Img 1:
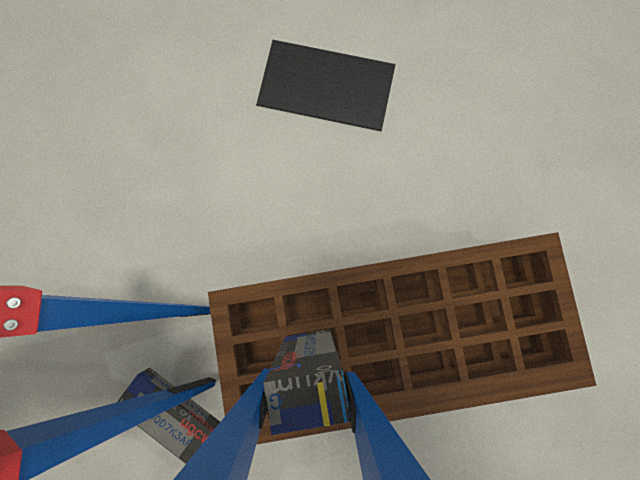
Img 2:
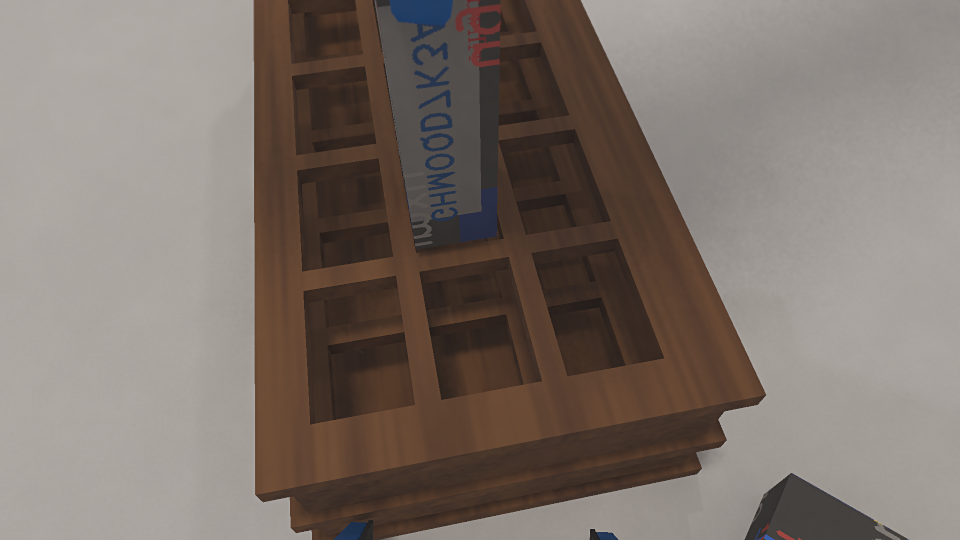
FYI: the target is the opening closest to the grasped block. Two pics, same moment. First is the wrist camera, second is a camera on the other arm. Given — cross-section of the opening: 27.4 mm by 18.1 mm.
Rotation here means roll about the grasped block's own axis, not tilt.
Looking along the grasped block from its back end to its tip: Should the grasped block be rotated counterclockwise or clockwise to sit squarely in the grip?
Clockwise
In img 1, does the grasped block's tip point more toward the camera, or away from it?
Away
